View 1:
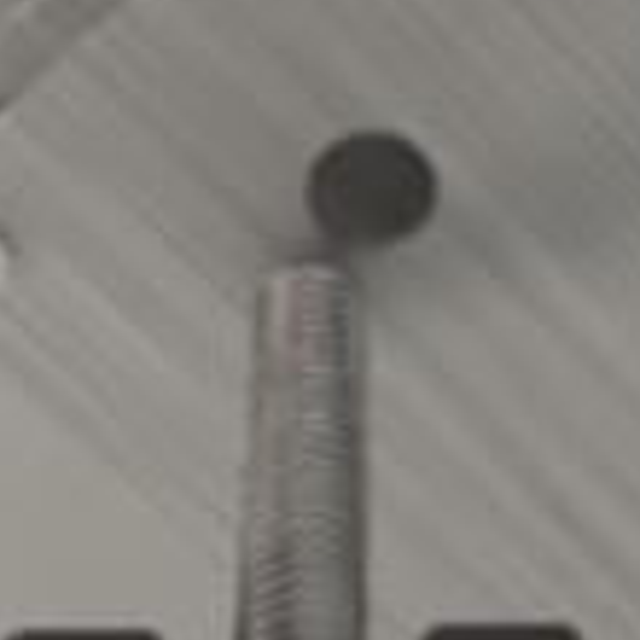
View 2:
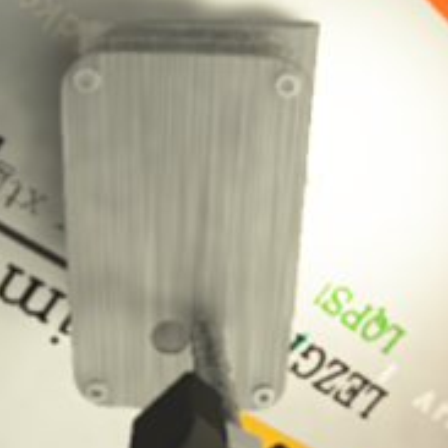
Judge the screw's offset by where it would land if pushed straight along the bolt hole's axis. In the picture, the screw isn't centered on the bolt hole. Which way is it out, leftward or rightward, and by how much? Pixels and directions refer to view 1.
Leftward, 5 mm

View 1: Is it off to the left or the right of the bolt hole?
left

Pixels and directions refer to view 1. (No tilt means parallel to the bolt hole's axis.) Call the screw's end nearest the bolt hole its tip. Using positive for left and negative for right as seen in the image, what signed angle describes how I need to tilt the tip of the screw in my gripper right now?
2°

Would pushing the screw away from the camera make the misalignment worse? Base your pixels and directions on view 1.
Yes

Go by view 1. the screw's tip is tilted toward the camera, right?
yes

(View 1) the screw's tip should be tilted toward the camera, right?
no
